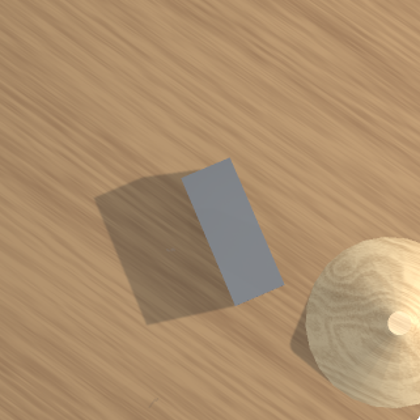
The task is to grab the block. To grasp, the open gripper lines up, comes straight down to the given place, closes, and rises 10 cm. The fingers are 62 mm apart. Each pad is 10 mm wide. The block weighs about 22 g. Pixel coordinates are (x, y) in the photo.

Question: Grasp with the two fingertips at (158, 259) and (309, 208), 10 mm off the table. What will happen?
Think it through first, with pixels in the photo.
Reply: Way in: clear.
The fingers overlap it by 13 mm from their tips.
Width at the pads: 20 mm
Once gripped, the pads press on it about 5° from head-on.
Weight: about 22 g
Center of mass: (233, 233), 1 mm horizontally from the middle of where it's gripped
The pads can hold that.
Answer: It's held firmly, and lifts cleanly.
